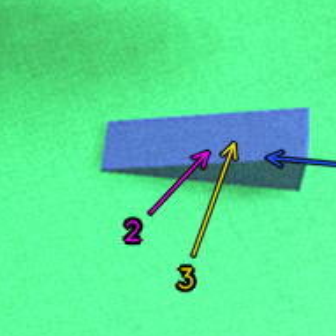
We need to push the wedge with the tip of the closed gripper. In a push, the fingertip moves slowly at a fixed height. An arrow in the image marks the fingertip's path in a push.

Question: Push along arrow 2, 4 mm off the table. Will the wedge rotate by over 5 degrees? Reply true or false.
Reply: true
